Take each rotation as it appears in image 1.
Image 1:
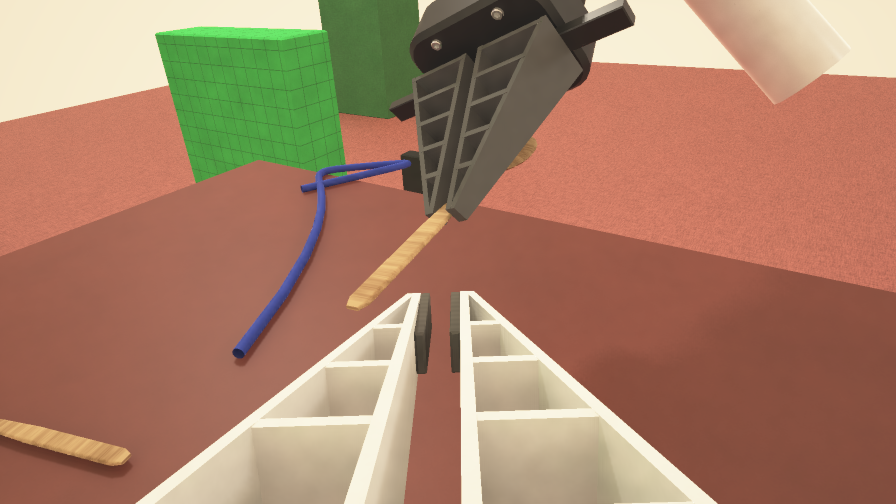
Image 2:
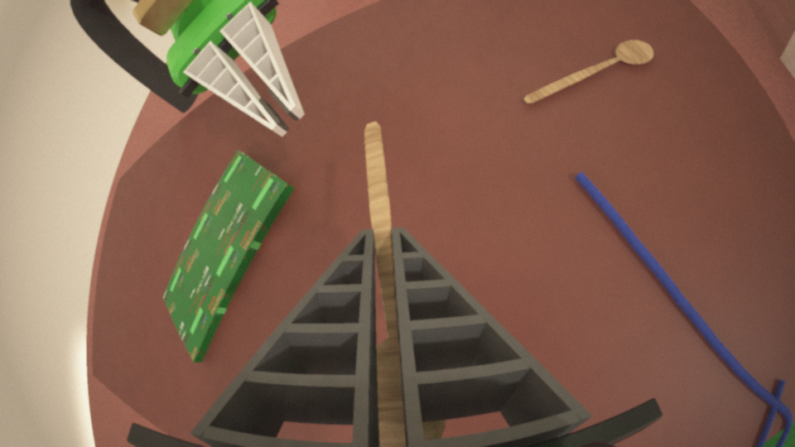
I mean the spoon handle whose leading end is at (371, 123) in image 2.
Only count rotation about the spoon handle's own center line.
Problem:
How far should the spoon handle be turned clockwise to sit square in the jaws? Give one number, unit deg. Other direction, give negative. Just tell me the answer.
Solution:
-18
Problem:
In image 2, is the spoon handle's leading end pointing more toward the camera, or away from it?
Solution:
Away
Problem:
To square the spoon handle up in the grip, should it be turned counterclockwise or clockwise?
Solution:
Counterclockwise
